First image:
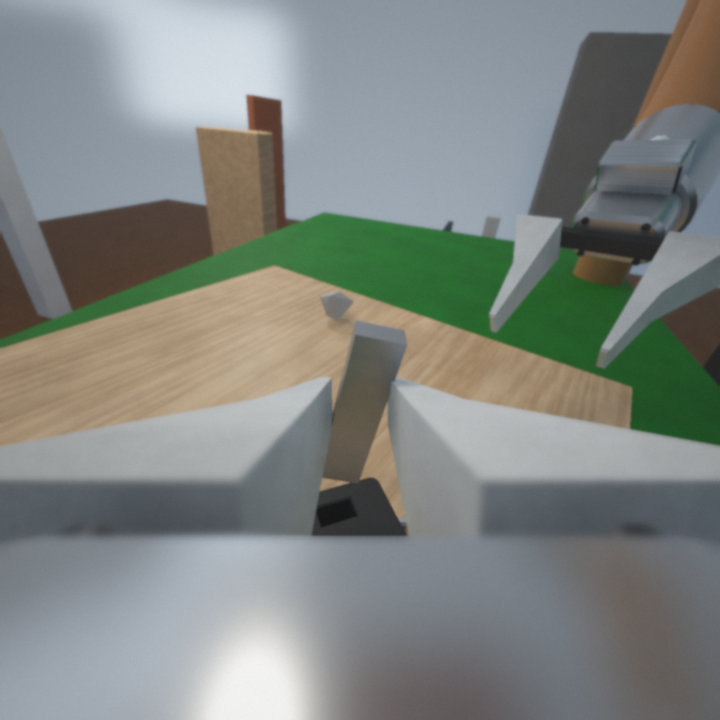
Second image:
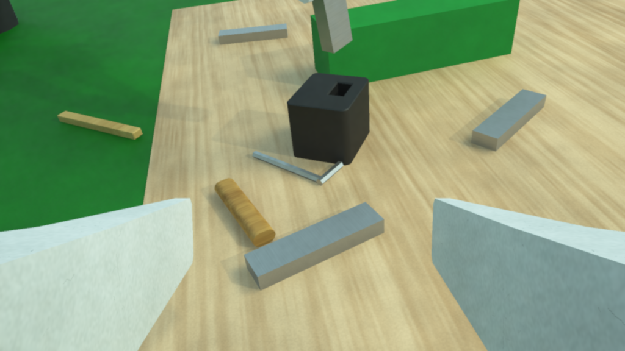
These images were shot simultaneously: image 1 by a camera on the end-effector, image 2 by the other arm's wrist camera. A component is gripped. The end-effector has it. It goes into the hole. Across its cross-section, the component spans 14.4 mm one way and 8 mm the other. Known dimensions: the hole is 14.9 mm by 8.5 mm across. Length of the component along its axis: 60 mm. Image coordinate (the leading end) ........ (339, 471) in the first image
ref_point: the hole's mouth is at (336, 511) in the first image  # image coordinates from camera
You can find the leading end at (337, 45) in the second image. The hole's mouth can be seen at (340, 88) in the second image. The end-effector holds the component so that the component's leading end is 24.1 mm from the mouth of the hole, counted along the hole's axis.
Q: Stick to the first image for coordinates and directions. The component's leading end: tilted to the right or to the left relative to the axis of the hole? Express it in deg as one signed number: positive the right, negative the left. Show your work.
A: Leading end at (339, 471)
50 mm back along its center line: (372, 361)
If it were straight, that would be at (346, 356)
The difference has a component of 25.6 px to the right
At about 3.43 px/mm, that's 25.6 / 3.43 = 7.5 mm
Its top leans asin(7.5 / 50) = 9° that way, so its leading end points to the left
Final answer: -9

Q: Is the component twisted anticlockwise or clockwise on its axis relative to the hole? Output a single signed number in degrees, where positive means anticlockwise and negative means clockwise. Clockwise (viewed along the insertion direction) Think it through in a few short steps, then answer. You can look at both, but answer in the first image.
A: Across its leading end, its midline runs from (319, 468) to (358, 474)
Matched to the hole, that would run from (320, 474) to (357, 468)
So it's rolled about 22° clockwise
Final answer: -22

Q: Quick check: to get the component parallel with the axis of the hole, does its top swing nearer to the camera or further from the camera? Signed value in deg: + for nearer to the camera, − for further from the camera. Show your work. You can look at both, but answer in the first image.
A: Leading end at (339, 471)
50 mm back along its center line: (372, 361)
If it were straight, that would be at (346, 356)
The difference has a component of 1.9 px nearer to the camera
At about 1.85 px/mm, that's 1.9 / 1.85 = 1.0 mm
Its top leans asin(1.0 / 50) = 1° that way, so its leading end points further from the camera
Final answer: -1

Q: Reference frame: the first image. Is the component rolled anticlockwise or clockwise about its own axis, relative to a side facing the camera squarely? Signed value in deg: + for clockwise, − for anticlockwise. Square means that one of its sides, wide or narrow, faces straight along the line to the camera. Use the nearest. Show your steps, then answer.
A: Across its leading end, its midline runs from (319, 468) to (358, 474)
Square to the camera, that would run from (320, 465) to (358, 477)
So it's rolled about 11° anticlockwise
Final answer: -11
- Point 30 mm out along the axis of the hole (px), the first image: (339, 460)
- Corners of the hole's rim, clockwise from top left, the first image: (315, 507), (350, 497), (357, 514), (321, 526)
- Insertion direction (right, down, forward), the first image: [-0.08, 0.84, 0.54]
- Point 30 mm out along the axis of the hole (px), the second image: (337, 33)
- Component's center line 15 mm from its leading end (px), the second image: (332, 17)
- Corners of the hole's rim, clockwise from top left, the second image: (337, 82), (352, 83), (342, 95), (327, 94)
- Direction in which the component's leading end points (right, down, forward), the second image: [0.20, 0.73, 0.65]
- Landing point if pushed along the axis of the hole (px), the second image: (339, 88)
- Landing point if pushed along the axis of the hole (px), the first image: (336, 511)
